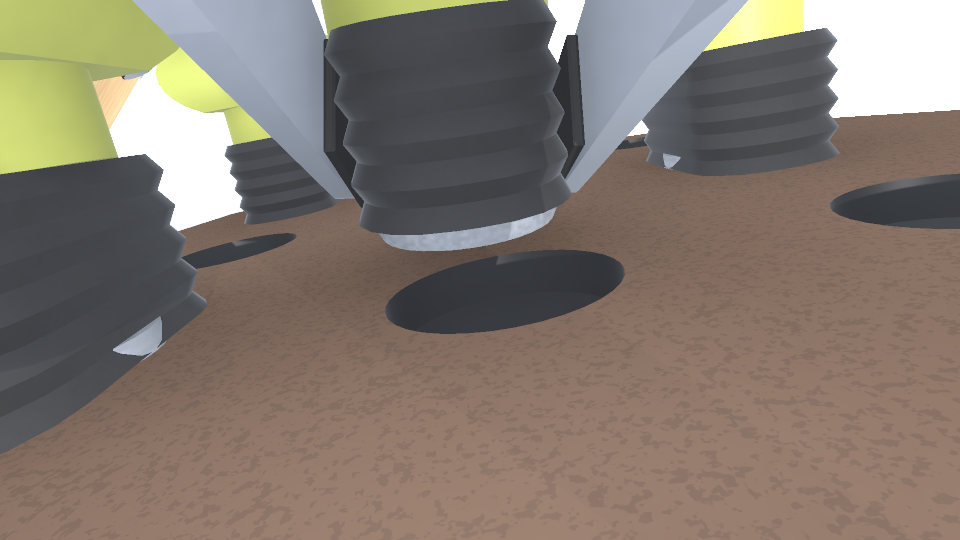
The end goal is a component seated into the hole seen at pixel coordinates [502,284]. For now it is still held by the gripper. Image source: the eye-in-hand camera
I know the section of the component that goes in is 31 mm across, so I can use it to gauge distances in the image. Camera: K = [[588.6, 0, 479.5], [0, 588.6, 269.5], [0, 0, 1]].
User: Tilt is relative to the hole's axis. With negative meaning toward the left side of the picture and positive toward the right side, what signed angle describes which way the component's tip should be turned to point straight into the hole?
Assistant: +2°
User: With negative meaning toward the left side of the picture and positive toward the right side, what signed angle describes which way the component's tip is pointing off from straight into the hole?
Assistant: -2°
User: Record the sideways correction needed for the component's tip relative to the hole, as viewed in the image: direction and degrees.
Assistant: Right, 2°
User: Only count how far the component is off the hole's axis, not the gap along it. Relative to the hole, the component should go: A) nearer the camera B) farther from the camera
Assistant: A
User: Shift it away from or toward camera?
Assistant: Toward
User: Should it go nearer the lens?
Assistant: Yes
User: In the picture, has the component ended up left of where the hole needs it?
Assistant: Yes
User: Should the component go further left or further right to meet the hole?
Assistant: right
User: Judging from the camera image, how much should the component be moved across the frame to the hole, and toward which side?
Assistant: 3.4 mm toward the right
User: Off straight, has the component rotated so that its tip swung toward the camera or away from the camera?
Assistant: Away from the camera
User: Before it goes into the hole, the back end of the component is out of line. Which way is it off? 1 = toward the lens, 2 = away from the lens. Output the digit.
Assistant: 1
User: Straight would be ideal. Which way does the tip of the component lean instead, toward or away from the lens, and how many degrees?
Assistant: Away from the lens, 4°
